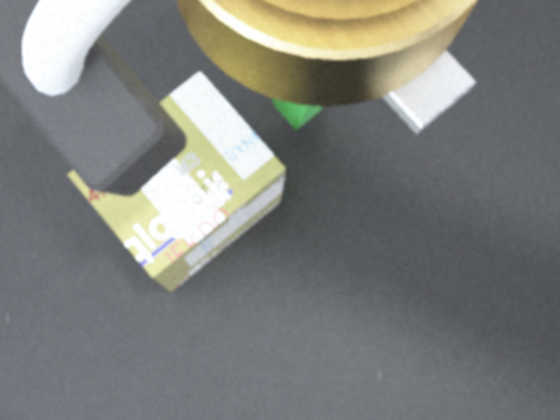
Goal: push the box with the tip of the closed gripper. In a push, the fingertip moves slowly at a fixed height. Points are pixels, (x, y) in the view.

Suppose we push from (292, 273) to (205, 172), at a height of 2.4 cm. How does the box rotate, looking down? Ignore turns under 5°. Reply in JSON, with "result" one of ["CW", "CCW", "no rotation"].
{"result": "CCW"}
